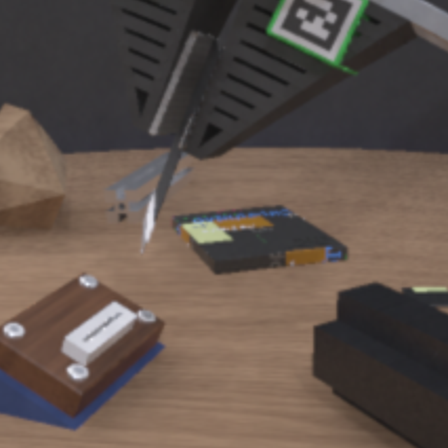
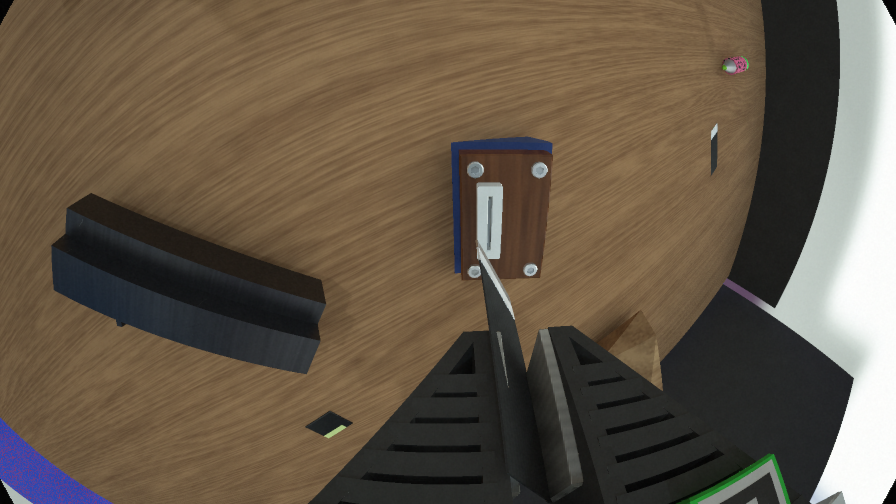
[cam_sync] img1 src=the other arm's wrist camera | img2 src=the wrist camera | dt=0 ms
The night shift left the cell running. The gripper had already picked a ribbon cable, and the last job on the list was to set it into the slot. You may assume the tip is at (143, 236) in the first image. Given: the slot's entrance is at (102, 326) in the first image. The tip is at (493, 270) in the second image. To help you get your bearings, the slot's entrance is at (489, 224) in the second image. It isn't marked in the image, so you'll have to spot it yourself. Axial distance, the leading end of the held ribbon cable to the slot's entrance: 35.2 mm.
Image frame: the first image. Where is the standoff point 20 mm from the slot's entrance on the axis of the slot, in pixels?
(122, 273)
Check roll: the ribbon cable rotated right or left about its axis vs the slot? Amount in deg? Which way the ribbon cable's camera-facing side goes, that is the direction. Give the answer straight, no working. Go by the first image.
27 degrees right
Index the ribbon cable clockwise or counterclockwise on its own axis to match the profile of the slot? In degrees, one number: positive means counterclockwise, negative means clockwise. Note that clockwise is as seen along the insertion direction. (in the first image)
-27
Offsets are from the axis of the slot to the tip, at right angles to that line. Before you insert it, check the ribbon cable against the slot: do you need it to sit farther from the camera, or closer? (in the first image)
Farther
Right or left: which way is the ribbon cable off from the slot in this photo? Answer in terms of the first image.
It's off to the right.
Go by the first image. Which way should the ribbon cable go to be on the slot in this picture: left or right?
left
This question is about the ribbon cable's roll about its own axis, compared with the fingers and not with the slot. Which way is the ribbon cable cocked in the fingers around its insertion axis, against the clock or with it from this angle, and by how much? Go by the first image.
Against the clock, 27°
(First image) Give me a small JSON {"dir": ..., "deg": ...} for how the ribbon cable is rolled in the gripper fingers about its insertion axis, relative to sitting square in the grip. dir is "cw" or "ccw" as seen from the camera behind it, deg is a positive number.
{"dir": "ccw", "deg": 27}
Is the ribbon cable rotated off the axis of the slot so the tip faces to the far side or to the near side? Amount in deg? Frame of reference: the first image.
0 degrees
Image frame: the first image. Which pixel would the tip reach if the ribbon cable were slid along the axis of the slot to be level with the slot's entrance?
(106, 334)
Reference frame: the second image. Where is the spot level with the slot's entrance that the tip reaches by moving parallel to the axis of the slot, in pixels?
(482, 218)
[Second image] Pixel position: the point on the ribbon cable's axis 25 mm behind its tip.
(507, 336)
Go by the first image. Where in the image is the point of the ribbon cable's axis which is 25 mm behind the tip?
(173, 157)
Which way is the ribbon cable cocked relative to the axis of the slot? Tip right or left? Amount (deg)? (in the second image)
0 degrees
